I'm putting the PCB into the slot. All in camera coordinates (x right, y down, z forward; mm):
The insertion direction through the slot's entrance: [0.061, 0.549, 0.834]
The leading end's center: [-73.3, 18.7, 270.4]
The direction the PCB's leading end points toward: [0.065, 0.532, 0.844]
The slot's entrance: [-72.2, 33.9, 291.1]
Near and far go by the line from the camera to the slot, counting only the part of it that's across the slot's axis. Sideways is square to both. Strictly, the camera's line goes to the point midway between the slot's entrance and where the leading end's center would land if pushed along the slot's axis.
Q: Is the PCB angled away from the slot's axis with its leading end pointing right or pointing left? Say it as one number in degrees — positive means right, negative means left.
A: 1

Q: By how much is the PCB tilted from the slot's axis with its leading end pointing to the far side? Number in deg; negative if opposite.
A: 1

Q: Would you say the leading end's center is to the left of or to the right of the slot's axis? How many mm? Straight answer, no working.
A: Right, 1.2 mm

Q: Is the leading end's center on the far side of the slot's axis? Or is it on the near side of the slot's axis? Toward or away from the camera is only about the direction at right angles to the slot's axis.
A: Far side
